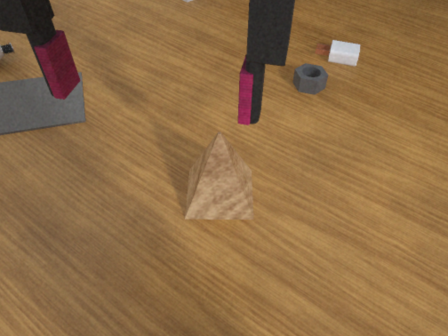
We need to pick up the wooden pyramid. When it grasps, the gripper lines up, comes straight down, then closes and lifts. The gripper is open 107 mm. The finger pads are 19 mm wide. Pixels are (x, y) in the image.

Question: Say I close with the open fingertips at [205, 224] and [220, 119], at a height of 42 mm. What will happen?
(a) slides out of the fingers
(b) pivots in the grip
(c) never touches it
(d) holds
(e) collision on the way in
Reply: d
